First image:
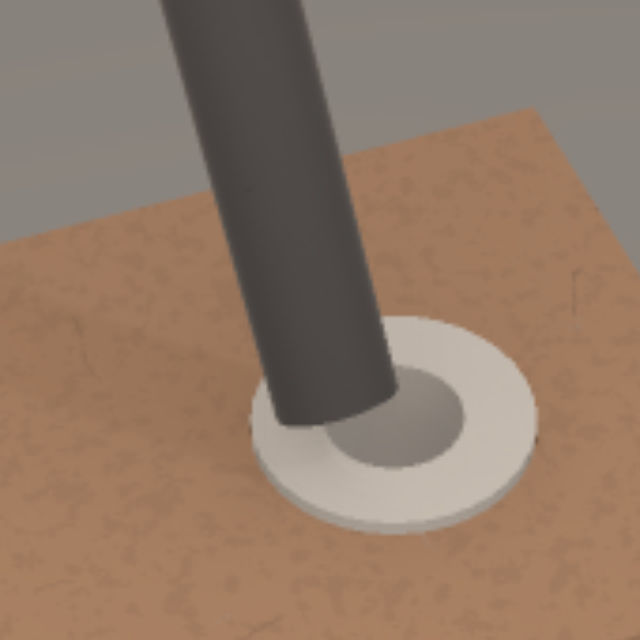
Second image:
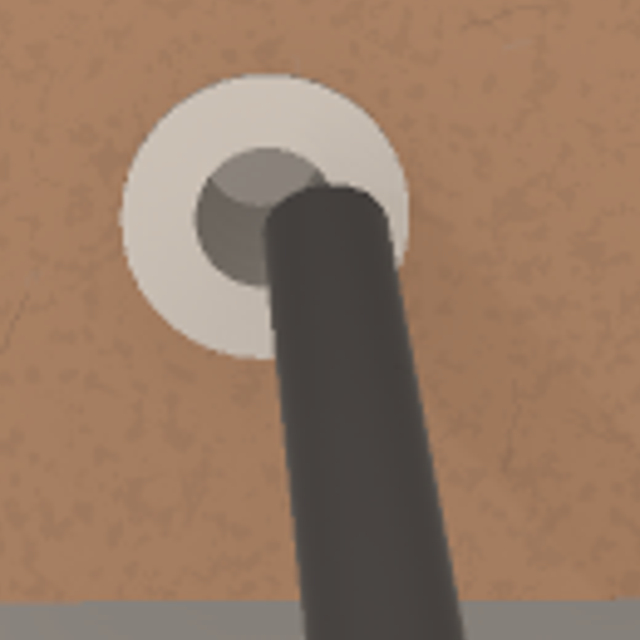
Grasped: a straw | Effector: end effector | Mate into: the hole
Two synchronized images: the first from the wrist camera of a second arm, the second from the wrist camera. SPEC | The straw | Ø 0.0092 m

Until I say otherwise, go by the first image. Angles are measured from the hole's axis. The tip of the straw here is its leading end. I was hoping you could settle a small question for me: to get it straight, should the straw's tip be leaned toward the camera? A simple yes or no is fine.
No
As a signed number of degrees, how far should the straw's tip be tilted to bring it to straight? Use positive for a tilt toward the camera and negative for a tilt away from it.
-27°
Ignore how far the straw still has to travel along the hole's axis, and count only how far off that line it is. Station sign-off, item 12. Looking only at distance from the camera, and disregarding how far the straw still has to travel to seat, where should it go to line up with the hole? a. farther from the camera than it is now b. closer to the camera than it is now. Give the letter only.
a
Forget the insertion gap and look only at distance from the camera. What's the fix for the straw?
Move it away from the camera.
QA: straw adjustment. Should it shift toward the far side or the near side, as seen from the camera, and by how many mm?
Far side, 1.1 mm
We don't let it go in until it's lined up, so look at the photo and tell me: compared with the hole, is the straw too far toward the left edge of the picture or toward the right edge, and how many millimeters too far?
Toward the left edge, 4.1 mm
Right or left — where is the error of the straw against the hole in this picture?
Left
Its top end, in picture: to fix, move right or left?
right
